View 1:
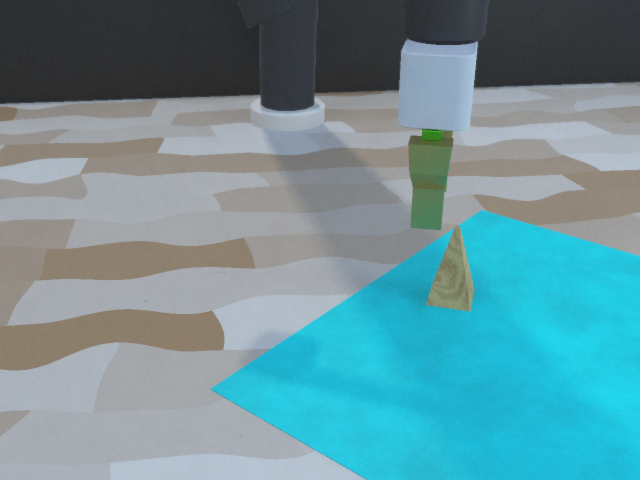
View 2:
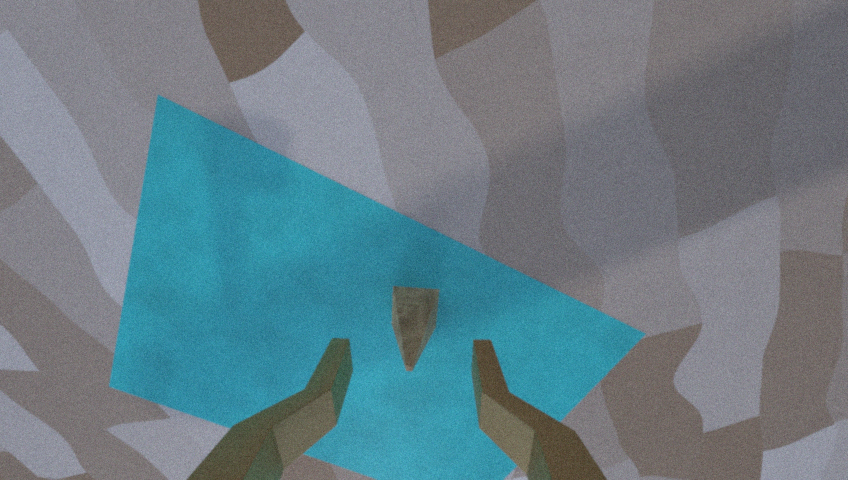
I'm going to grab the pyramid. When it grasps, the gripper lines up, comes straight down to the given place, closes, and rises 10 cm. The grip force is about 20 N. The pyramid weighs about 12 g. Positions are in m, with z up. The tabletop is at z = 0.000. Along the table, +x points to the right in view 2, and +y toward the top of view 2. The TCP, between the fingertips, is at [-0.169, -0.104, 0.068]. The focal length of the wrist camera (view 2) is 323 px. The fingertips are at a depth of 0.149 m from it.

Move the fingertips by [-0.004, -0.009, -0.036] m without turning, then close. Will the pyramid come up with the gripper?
Yes.

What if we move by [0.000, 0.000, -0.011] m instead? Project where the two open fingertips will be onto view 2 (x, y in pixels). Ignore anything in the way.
[356, 338] and [469, 339]

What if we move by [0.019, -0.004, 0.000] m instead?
[391, 363] and [511, 364]

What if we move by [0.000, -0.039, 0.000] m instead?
[357, 415] and [467, 417]

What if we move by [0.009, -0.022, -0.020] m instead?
[379, 360] and [482, 361]
